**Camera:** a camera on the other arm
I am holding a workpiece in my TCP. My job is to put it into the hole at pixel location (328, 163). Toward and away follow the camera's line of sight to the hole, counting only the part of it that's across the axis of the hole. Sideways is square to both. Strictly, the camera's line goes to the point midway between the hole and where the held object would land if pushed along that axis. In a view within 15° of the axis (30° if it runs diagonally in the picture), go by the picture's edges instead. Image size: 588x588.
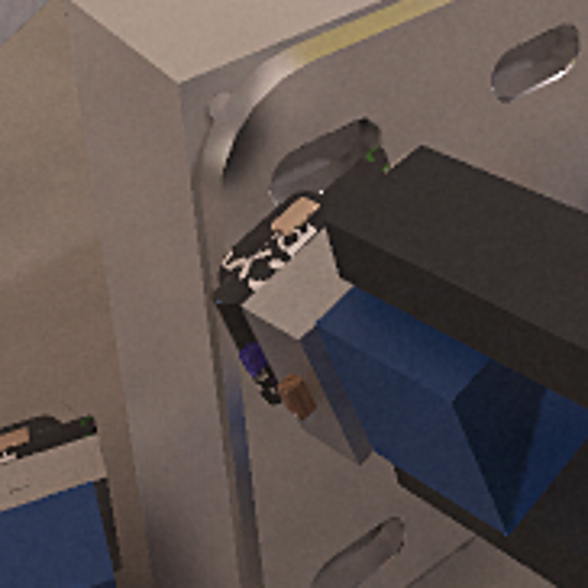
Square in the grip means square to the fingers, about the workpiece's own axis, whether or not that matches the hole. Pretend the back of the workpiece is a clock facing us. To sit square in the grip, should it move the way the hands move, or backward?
It should move the way the hands move, 7°.
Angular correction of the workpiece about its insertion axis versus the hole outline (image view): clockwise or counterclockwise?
clockwise
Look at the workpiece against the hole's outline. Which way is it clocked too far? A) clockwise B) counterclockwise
B
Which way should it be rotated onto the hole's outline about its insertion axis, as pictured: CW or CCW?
CW
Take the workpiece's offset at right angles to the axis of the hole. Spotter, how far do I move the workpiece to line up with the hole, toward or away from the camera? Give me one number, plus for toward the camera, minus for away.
-10 mm
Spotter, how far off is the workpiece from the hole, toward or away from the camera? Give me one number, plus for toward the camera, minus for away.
+10 mm
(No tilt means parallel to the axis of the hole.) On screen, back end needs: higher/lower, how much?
Lower, 8°
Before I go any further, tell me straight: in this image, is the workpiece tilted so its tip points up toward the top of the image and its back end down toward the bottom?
No
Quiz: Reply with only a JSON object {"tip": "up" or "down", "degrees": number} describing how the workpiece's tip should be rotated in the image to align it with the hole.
{"tip": "up", "degrees": 8}
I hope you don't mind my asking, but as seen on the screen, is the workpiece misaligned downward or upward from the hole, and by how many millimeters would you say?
Downward, 15 mm
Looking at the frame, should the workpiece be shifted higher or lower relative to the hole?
Higher
